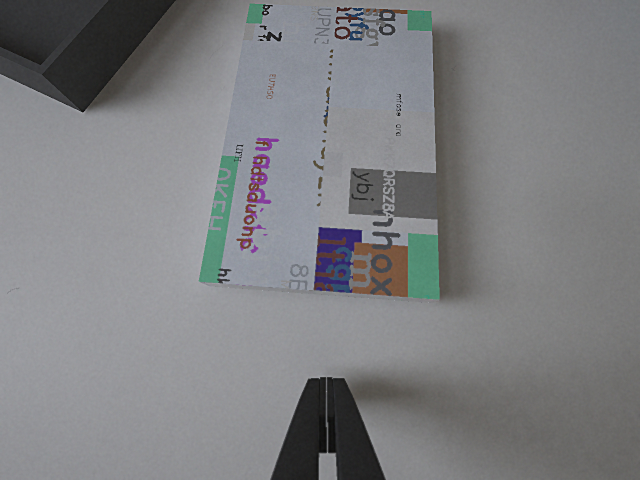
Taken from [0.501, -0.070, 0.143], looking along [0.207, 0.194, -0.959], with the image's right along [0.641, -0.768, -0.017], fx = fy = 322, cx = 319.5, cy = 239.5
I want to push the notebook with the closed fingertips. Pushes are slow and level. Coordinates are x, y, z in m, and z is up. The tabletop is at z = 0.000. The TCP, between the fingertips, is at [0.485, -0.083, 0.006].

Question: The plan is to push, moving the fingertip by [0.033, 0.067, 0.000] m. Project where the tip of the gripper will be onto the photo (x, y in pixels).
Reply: [258, 225]

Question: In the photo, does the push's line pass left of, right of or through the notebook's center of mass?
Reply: Left of it

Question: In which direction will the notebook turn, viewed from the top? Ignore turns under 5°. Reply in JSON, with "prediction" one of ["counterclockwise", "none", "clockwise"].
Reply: {"prediction": "clockwise"}

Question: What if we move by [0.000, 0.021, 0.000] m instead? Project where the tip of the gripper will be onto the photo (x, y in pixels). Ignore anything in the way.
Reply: [286, 355]

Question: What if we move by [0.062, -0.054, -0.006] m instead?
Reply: [522, 354]
